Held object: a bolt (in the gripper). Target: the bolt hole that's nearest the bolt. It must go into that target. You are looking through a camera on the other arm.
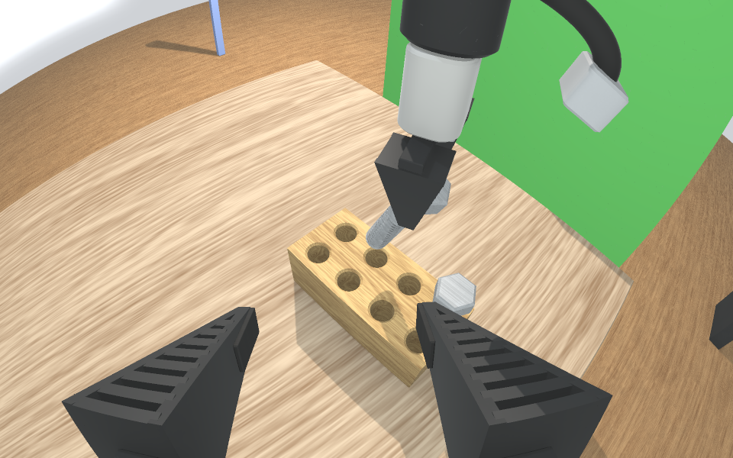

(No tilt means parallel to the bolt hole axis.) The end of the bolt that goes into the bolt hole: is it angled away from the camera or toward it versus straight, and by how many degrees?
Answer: Away from the camera, 11°

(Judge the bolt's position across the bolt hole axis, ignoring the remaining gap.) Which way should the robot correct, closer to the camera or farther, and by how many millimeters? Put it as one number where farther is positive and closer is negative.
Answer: +3 mm

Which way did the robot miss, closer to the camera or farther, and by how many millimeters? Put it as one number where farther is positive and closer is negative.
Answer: -3 mm

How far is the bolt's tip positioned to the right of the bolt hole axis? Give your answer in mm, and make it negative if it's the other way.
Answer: -3

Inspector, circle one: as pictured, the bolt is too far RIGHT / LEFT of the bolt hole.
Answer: Left

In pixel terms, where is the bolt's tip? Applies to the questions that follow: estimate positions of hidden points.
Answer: (376, 239)

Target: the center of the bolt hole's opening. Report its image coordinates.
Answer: (376, 257)

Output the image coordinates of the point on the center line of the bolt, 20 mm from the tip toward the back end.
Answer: (385, 229)

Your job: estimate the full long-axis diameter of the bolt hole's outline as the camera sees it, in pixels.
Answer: 22

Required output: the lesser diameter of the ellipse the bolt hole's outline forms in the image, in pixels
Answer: 18

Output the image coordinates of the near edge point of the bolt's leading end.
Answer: (374, 248)

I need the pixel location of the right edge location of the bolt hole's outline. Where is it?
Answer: (387, 258)

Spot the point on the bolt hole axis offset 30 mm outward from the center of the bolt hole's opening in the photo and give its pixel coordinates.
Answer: (379, 237)

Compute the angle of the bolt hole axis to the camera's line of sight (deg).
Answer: 35

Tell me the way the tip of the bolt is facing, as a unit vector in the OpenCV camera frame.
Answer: [-0.35, 0.41, 0.84]

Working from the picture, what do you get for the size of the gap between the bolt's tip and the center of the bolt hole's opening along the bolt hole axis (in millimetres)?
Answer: 31

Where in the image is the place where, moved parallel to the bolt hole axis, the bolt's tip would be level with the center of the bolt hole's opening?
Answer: (373, 259)
